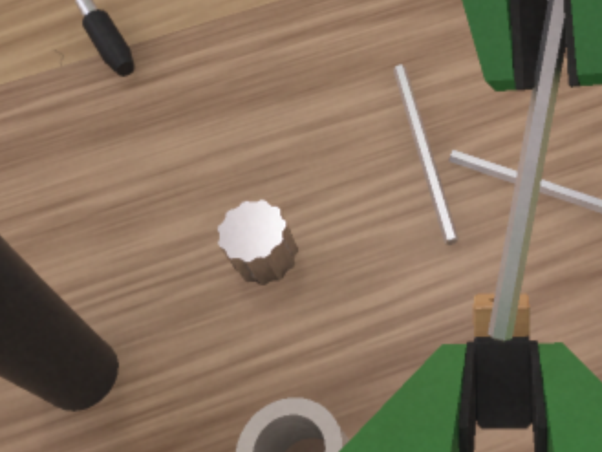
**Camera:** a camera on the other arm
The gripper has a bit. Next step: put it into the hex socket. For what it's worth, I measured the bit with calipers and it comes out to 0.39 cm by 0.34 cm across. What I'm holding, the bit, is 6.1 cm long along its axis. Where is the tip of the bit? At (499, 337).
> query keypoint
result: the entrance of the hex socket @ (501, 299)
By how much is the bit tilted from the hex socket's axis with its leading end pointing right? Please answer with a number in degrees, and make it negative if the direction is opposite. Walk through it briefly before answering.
Leading end at (499, 337)
50 mm back along its center line: (557, 24)
If it were straight, that would be at (491, 19)
The difference has a component of 65.5 px right
At about 6.56 px/mm, that's 65.5 / 6.56 = 10.0 mm
Its back end leans asin(10.0 / 50) = 12° that way, so its leading end points left
Final answer: -12
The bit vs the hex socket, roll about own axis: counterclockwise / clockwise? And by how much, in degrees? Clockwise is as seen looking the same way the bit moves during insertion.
Can't tell exactly from this view: somewhere between 18° clockwise and 17° counterclockwise. A closer look or another angle would help.
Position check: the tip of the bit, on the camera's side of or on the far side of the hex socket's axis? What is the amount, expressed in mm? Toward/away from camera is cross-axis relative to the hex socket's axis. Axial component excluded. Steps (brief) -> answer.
Leading end at (499, 337), hex socket at (501, 299)
Gap along the axis ≈ 0.9 mm
Pushed straight in, it lands at (499, 343)
Its miss has a component of 43.3 px towards the camera
Scale that way ≈ 1.59 px/mm
Offset = 43.3 / 1.59 = 27.2 mm
Final answer: 27.2 mm to the camera's side
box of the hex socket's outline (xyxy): [489, 296, 512, 302]
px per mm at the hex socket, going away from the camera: 1.3
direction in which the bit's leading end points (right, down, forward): [-0.17, 0.98, 0.11]
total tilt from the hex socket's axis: 12°
